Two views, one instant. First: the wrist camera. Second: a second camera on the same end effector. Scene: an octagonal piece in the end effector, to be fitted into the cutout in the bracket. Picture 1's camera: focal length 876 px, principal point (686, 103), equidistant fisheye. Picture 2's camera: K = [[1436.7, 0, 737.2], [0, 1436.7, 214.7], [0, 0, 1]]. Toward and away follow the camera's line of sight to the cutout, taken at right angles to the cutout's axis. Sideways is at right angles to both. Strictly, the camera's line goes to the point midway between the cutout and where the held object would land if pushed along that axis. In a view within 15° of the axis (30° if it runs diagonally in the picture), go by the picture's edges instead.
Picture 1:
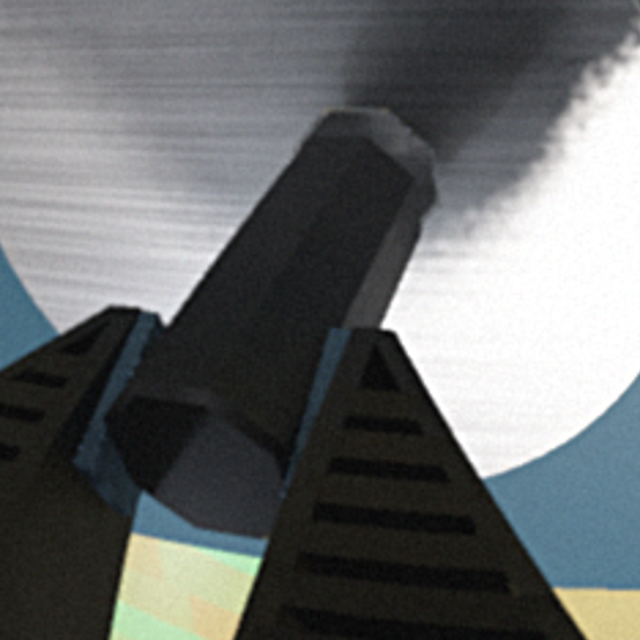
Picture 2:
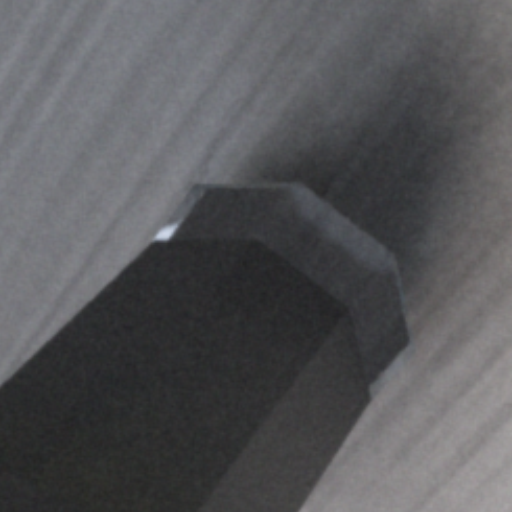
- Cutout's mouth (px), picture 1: (365, 177)
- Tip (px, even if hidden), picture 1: (352, 199)
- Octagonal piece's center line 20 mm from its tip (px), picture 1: (298, 290)
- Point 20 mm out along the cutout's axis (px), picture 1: (316, 260)
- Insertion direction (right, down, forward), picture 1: [-0.03, -0.40, 0.92]
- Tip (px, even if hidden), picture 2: (244, 345)
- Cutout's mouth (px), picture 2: (279, 303)
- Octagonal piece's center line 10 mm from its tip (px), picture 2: (175, 429)
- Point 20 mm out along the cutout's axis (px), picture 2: (143, 468)
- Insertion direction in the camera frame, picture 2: [0.15, -0.47, 0.87]
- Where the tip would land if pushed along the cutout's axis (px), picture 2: (280, 303)
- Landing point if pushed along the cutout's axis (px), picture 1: (365, 177)
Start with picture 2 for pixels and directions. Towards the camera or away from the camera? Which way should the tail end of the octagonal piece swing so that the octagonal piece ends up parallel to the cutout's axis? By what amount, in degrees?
0.1° towards
